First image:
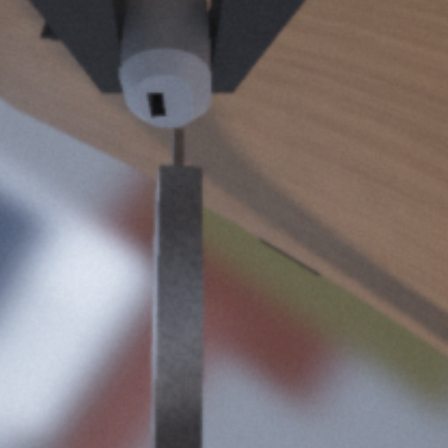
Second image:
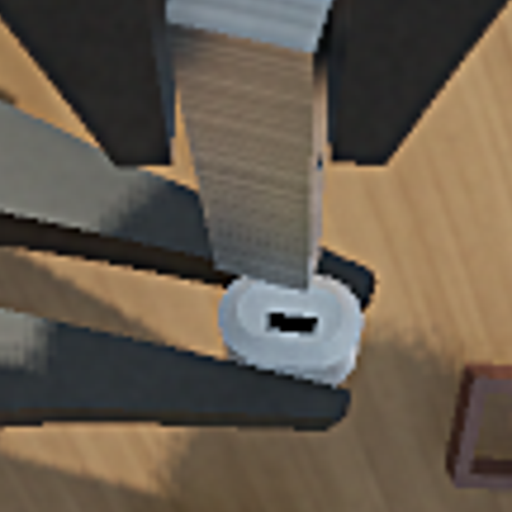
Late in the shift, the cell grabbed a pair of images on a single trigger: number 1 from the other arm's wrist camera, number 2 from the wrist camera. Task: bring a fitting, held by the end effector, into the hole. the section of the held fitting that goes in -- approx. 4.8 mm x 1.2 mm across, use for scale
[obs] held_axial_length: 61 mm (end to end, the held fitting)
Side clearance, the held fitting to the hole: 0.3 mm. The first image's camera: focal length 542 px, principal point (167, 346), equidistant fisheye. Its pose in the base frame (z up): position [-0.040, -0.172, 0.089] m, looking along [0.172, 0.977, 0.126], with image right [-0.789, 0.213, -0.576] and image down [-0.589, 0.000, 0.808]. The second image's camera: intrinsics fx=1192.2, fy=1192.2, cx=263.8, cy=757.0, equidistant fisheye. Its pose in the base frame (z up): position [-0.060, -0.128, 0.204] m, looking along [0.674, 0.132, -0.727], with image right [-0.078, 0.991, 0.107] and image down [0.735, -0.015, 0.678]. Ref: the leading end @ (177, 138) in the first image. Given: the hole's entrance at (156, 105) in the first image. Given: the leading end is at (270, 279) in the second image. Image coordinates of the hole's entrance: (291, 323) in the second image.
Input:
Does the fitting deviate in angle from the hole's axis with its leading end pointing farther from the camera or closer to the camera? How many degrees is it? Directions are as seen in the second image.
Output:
0 degrees

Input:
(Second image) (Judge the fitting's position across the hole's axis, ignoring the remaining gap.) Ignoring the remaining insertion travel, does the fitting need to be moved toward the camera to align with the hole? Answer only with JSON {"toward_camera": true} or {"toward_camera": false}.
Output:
{"toward_camera": true}

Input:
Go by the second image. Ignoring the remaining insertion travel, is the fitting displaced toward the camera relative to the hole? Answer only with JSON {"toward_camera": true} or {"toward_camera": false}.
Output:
{"toward_camera": false}

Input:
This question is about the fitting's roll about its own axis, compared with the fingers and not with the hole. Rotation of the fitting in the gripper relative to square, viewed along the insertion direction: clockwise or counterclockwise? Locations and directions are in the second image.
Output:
Clockwise

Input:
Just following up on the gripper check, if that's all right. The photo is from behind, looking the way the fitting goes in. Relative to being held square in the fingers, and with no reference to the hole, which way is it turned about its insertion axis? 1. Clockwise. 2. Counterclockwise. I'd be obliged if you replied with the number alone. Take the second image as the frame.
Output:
1
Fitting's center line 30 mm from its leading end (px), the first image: (175, 385)
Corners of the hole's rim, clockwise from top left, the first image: (148, 93), (161, 93), (165, 115), (152, 116)
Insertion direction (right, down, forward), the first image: [0.01, -0.99, 0.16]
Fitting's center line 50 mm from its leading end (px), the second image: (253, 79)
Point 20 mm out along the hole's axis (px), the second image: (290, 272)
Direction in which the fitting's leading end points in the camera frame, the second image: [0.03, -0.09, 1.00]
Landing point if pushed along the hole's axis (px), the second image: (271, 297)
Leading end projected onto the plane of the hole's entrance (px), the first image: (177, 92)

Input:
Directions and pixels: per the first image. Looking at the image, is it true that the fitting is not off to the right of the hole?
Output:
No
